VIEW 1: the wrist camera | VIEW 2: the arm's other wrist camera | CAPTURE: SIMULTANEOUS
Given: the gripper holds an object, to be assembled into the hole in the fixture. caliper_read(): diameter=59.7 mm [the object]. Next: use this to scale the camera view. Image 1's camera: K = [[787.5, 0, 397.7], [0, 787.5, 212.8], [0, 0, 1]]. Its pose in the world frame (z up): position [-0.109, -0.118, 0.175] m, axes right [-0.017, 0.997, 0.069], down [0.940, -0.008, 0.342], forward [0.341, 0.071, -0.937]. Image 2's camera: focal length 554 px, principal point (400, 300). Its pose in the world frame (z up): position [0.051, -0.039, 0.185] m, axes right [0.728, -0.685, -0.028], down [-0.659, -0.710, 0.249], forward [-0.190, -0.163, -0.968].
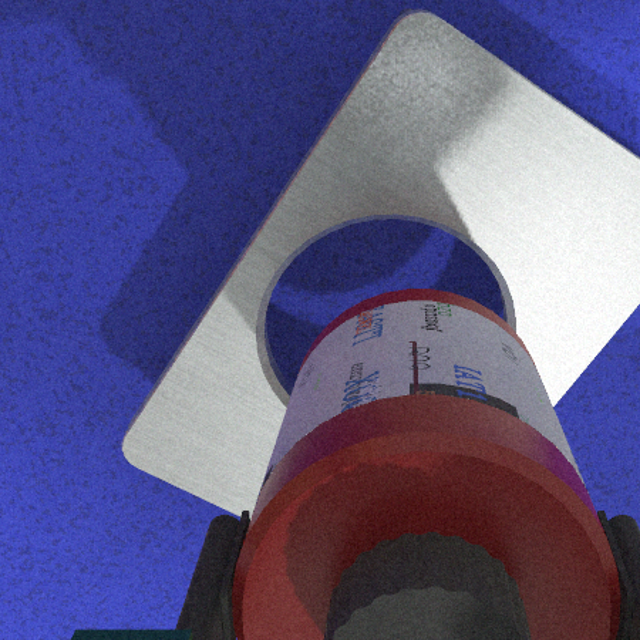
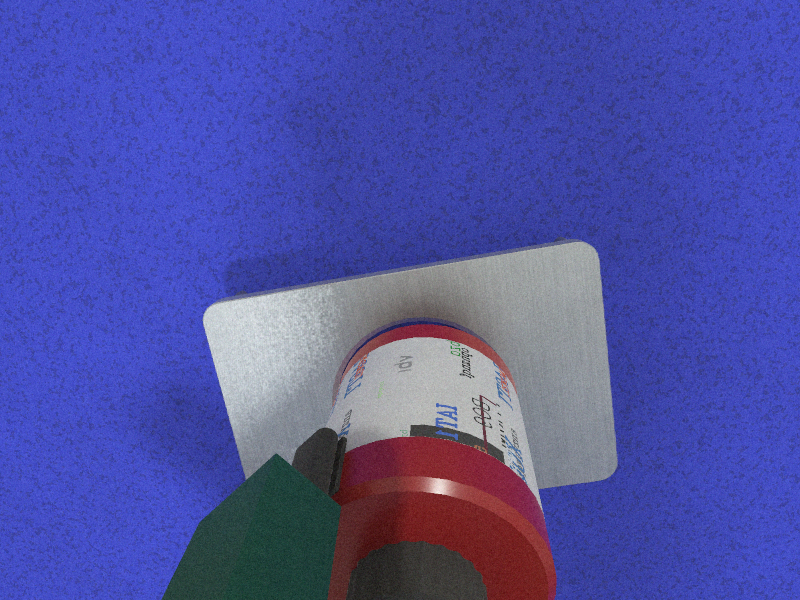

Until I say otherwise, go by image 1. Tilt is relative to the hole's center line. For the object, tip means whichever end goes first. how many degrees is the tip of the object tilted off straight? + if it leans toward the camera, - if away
-9°
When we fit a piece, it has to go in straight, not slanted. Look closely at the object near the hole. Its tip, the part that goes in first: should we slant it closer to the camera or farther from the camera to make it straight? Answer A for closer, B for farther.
A
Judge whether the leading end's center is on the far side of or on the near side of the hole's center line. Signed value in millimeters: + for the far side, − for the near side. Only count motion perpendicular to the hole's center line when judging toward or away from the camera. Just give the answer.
9
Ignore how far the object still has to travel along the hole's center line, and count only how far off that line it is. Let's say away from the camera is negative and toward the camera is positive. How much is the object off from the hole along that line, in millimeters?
-9 mm
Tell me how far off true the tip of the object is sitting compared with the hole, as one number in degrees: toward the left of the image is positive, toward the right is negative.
-3°
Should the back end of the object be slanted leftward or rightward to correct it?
It should be slanted rightward.
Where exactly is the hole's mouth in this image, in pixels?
(387, 336)
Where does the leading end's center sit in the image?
(417, 404)
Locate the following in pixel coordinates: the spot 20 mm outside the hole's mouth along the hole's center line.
(392, 377)
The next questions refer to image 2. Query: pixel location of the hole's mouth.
(422, 404)
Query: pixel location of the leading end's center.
(427, 401)
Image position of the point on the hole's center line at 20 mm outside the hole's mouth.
(422, 429)
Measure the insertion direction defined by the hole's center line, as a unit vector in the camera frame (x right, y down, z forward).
[0.03, -0.25, 0.97]
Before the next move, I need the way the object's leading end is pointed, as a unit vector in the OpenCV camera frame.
[0.07, -0.39, 0.92]
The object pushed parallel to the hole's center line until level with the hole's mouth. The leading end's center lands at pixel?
(426, 379)
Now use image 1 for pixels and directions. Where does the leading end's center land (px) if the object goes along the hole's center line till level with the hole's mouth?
(411, 362)
